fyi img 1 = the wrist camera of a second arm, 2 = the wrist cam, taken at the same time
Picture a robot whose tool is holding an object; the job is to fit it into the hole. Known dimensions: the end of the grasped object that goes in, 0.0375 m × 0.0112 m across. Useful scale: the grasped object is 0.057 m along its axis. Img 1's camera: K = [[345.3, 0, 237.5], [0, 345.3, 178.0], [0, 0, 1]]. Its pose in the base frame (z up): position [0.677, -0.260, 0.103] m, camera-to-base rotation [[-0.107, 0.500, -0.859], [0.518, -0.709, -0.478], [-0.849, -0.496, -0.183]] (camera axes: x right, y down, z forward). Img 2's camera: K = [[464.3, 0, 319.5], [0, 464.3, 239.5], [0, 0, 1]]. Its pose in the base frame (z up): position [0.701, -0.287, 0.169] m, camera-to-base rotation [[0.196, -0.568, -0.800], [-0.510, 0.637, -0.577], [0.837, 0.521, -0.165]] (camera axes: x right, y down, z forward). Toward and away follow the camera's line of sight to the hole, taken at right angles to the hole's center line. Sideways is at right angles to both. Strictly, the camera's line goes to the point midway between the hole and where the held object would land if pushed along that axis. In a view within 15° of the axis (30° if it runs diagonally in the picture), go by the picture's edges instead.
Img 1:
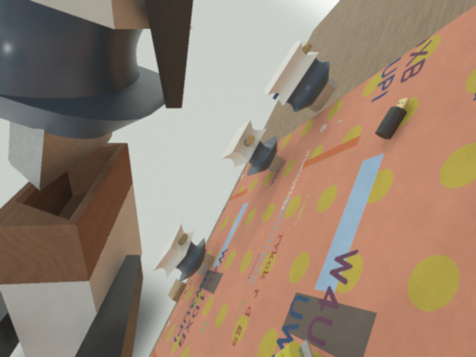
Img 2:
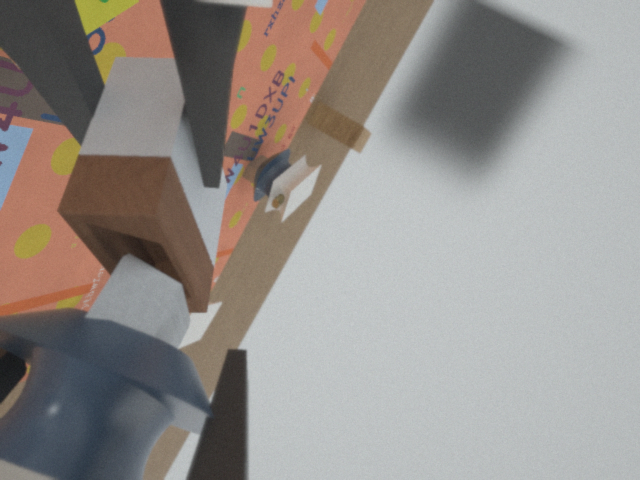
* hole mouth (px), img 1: [71, 174]
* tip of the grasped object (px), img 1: [60, 155]
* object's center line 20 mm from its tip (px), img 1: [69, 80]
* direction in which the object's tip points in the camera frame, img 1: [-0.30, 0.86, 0.40]
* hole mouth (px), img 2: [146, 272]
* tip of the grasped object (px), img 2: [165, 295]
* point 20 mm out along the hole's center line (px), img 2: [124, 360]
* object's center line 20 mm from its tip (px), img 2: [119, 378]
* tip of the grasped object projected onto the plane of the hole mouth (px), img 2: [168, 282]
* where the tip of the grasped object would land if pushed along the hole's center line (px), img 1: [63, 166]
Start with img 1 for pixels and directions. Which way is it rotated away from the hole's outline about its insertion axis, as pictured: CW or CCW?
CW
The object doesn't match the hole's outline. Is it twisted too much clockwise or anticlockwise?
clockwise
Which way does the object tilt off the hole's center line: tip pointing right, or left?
left
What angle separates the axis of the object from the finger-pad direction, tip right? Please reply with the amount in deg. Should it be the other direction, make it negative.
-17
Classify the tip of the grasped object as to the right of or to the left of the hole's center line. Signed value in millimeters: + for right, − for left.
-1.4
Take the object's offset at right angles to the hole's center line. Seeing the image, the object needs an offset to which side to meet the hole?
The right
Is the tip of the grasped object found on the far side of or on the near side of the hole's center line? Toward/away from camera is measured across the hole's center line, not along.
far side
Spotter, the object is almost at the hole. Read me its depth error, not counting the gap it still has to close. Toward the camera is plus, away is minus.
-5.9 mm
